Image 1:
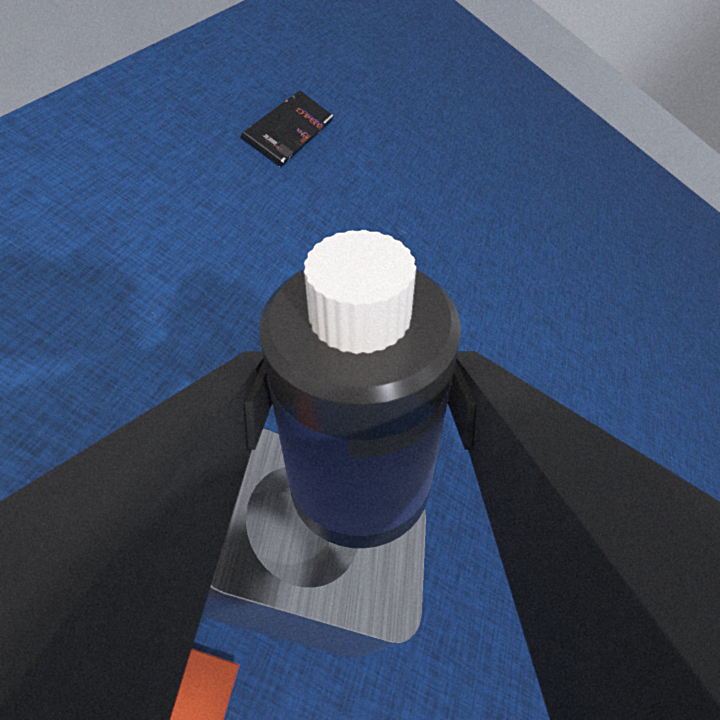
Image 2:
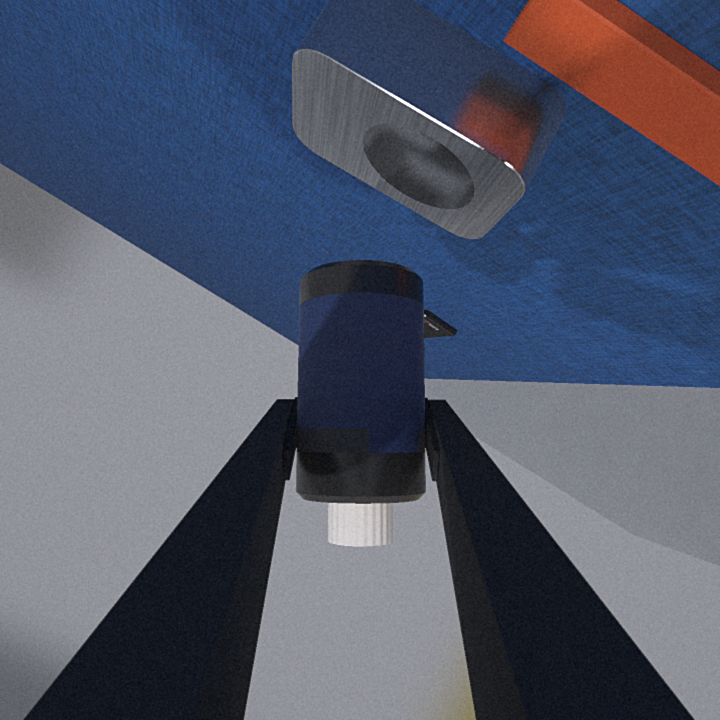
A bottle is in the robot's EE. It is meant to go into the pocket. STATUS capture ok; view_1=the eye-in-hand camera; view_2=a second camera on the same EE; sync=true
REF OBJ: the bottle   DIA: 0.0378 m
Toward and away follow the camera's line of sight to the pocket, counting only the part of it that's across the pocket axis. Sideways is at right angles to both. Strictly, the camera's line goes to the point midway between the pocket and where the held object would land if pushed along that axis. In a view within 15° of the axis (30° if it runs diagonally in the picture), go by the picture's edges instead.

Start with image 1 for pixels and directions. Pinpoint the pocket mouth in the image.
x=305, y=523

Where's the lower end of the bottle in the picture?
x=360, y=484

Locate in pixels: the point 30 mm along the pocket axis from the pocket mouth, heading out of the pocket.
x=347, y=489

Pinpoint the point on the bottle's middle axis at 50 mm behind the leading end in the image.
x=360, y=370

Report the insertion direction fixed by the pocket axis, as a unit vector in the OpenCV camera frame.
[-0.48, 0.53, 0.70]

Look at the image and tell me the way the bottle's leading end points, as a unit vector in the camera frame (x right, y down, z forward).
[0.00, 0.64, 0.77]

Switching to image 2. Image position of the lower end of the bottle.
x=361, y=277

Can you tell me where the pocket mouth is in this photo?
x=417, y=169

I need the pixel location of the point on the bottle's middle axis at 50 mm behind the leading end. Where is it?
x=361, y=441

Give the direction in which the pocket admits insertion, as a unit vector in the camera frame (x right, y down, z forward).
[0.48, -0.86, 0.17]

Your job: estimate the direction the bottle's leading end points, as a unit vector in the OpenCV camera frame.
[0.00, -0.99, 0.15]

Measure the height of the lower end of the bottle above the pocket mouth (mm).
42.7 mm

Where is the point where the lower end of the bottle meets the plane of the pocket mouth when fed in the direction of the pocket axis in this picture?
x=425, y=166

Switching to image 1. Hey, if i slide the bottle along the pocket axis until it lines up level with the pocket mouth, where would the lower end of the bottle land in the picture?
x=297, y=534

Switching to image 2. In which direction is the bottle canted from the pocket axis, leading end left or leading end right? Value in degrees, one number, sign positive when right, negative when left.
-29

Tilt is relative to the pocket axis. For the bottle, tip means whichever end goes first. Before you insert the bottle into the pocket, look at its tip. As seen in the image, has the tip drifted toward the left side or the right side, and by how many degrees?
The left side, 29 degrees

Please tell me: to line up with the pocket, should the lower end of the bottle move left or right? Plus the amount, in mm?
left, 1.9 mm

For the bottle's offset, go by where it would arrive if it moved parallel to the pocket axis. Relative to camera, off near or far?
Near

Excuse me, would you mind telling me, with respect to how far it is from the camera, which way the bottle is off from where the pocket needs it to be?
Too near the camera
